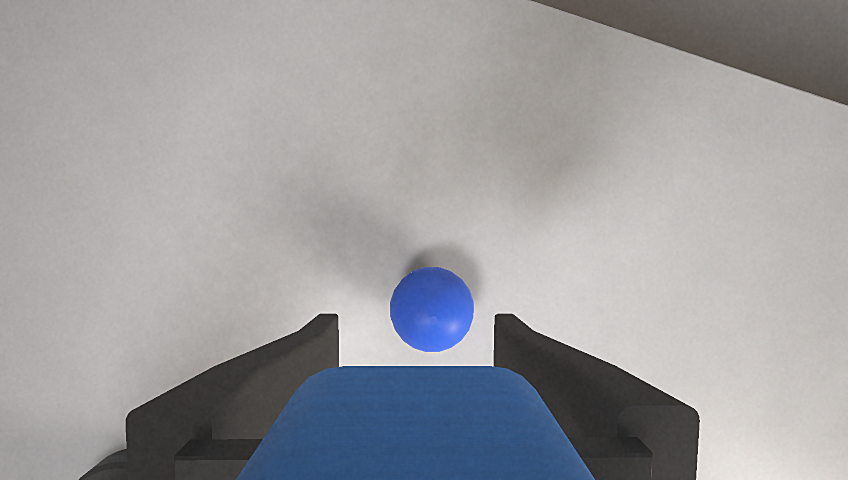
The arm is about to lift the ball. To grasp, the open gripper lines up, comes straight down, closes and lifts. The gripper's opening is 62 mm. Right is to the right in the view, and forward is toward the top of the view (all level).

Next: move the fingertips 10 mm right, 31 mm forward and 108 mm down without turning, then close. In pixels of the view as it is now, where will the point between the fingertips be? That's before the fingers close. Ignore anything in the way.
(431, 242)

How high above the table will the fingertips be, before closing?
32 mm

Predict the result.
The fingers miss it, and close on air.

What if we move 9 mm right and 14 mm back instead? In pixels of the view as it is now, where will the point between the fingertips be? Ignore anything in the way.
(440, 374)

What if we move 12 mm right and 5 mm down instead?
(446, 337)
